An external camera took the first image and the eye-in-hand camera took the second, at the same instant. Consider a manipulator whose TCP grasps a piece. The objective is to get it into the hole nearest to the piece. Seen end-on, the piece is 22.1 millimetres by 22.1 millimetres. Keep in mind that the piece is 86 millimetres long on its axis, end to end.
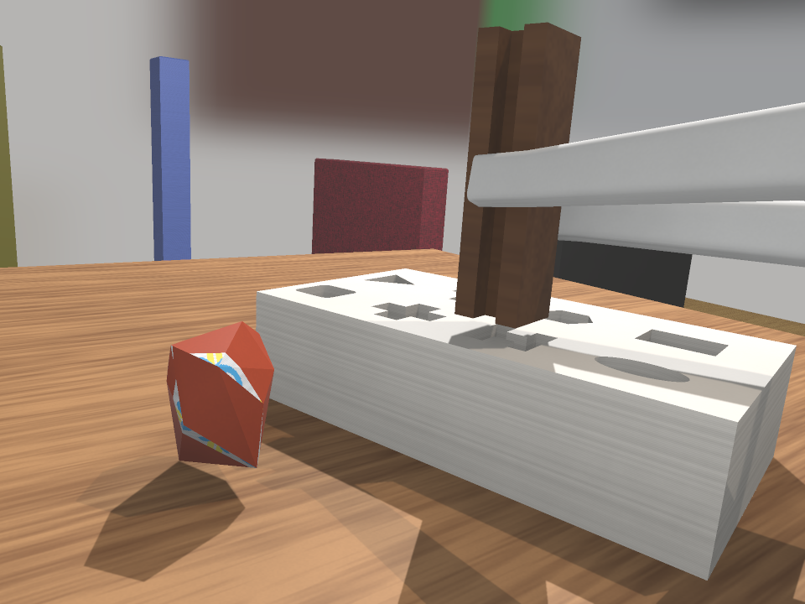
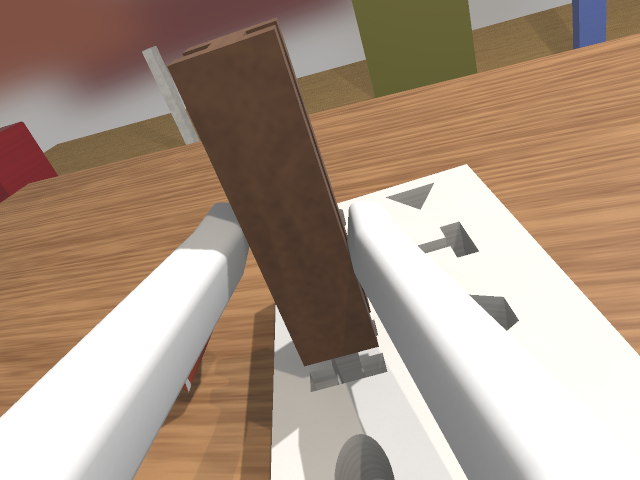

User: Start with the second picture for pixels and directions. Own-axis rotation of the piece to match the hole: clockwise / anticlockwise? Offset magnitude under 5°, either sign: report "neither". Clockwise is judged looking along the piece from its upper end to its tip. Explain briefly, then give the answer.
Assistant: Across its tip, its midline runs from (303, 339) to (373, 320)
Matched to the hole, that would run from (303, 340) to (372, 320)
So it's rolled about 0°
=> neither

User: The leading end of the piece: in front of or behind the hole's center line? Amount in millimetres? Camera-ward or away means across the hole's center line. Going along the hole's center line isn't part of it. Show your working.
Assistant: The second picture: tip at (337, 330), hole at (344, 353)
The first picture: tip at (501, 315), hole at (510, 336)
Let g be the gap along the axis, d the offset away from the second picture's camera, and s the offset to the right in the second picture
s ≈ 0.6 mm
In the second picture it looks 7.1 mm out along the axis: 0.72 g + 0.69 d = 7.1
In the first picture it looks -3.4 mm across the axis (right is positive): -0.95 d + 0.32 s = -3.4
Solving: g = 6.2 mm, d = 3.8 mm
=> 3.8 mm behind

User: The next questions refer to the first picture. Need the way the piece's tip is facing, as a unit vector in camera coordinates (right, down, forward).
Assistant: [-0.06, 0.97, 0.22]

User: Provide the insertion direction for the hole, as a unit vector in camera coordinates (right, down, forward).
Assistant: [-0.06, 0.97, 0.22]

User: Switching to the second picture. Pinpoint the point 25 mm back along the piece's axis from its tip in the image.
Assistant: (313, 265)

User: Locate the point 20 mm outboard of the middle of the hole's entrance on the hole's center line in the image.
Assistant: (325, 304)

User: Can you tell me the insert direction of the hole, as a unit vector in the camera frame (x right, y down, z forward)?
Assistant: [0.29, 0.81, 0.50]

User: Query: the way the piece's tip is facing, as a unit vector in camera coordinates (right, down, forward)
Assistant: [0.29, 0.81, 0.50]

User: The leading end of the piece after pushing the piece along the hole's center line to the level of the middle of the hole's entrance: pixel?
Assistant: (343, 344)

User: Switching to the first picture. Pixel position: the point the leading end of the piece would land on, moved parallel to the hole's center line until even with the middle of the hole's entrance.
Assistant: (500, 333)

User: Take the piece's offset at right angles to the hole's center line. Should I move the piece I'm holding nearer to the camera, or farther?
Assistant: I should move it nearer.

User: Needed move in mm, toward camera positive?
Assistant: 1.9 mm

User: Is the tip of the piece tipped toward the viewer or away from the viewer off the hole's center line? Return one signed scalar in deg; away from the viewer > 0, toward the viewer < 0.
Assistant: 0
